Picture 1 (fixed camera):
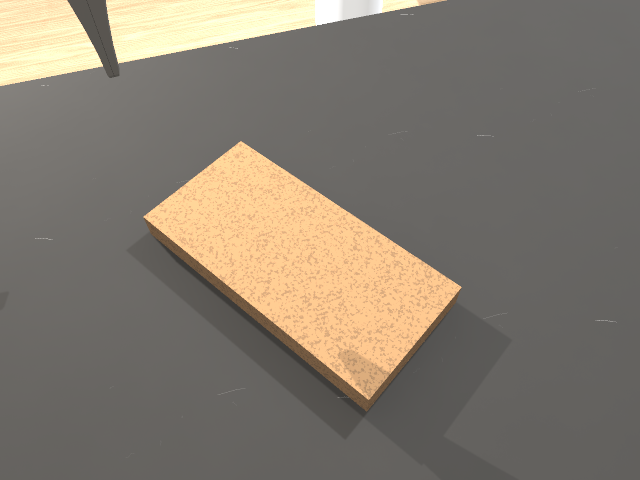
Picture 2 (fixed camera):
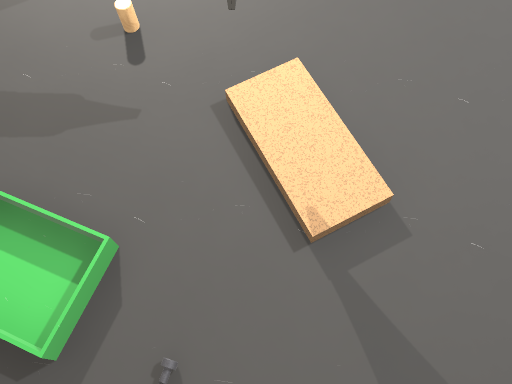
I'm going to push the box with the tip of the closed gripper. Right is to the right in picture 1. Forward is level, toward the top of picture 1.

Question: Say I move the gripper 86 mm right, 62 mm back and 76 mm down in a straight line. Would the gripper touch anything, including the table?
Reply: No.
